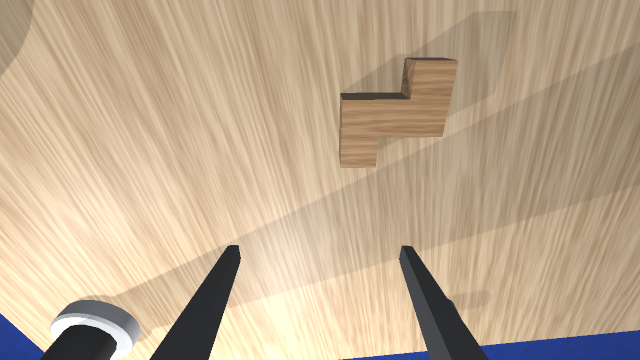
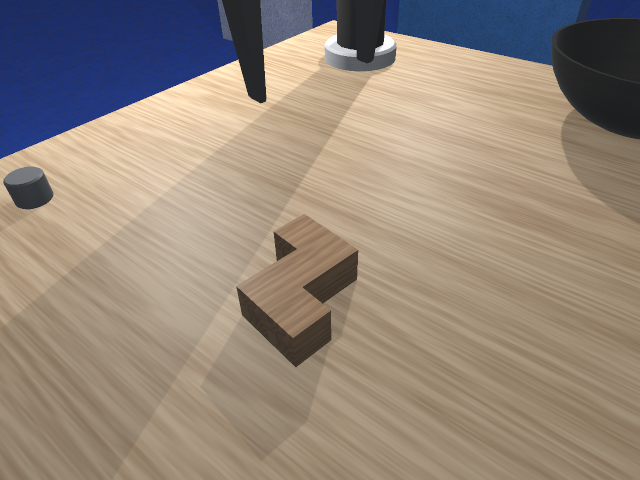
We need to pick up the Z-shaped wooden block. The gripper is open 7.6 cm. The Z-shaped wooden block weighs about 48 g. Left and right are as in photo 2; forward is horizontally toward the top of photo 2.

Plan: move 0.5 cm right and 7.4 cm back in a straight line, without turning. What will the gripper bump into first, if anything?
Nothing
